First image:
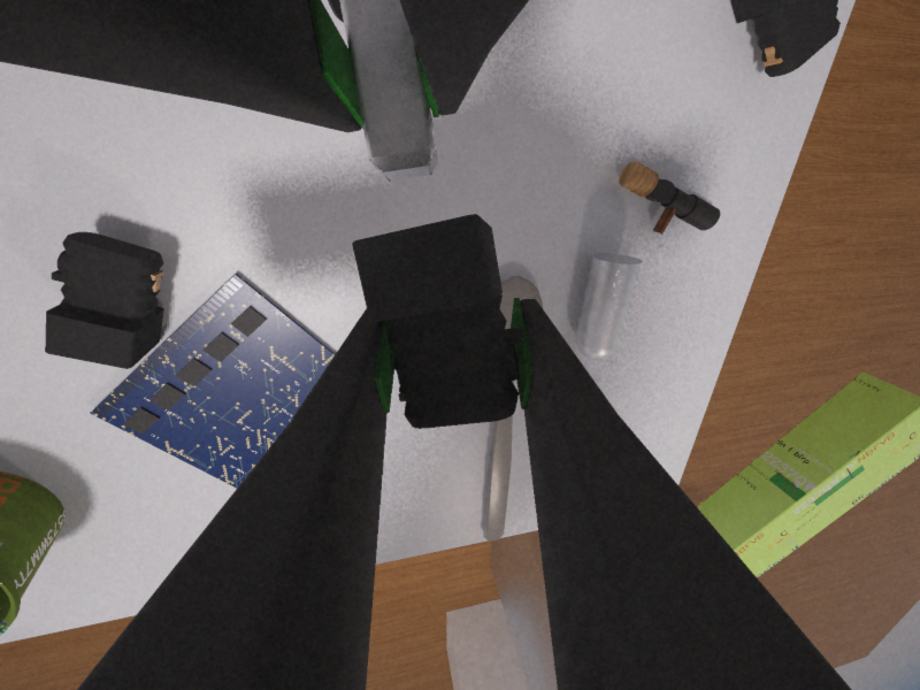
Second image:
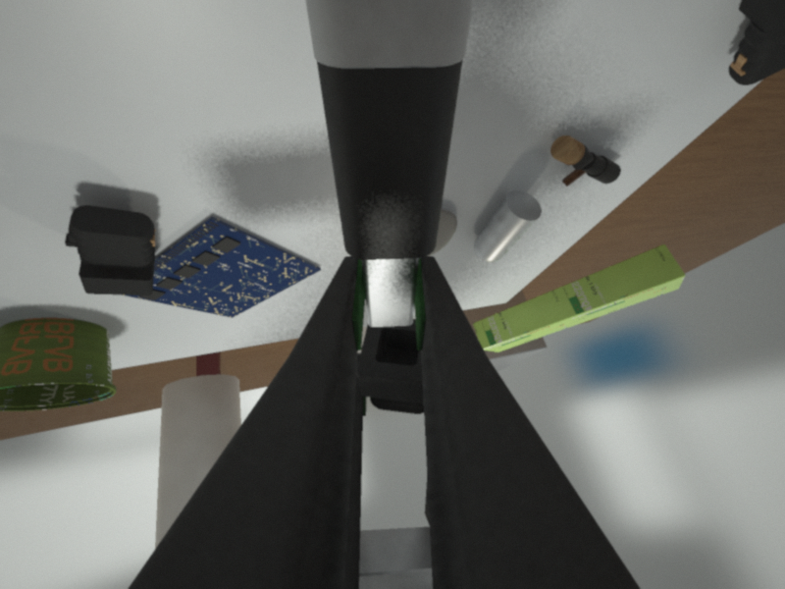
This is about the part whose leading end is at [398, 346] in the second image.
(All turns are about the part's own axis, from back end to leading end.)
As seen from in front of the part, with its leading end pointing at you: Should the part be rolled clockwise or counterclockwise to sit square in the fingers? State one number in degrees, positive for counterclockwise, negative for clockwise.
12
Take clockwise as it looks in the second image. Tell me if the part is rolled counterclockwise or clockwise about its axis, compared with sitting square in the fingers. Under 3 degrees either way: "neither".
Clockwise
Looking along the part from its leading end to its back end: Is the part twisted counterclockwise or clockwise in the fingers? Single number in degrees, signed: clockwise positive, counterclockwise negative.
12
